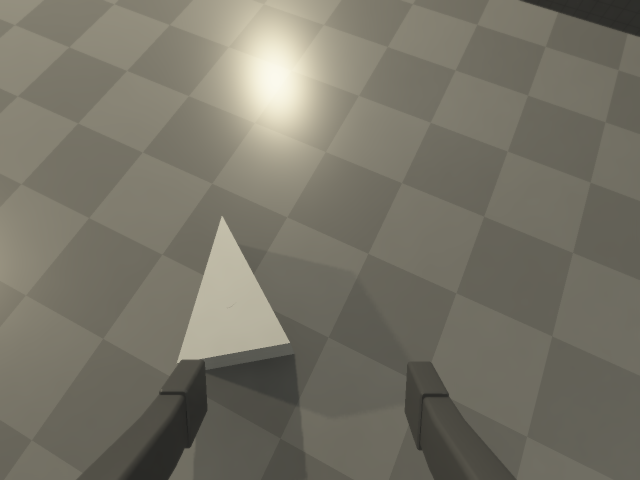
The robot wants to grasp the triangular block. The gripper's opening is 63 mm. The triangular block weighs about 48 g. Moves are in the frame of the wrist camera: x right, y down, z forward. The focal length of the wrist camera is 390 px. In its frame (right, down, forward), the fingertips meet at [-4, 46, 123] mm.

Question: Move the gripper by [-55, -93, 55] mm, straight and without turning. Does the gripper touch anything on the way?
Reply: No.

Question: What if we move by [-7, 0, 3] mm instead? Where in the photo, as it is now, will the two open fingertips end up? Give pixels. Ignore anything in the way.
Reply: [189, 381] and [382, 383]

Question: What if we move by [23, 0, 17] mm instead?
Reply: [284, 367] and [458, 369]

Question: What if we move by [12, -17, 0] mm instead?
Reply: [244, 331] and [443, 332]

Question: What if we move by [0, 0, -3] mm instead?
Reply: [204, 388] and [407, 390]

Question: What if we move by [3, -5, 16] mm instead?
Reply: [228, 353] and [403, 355]
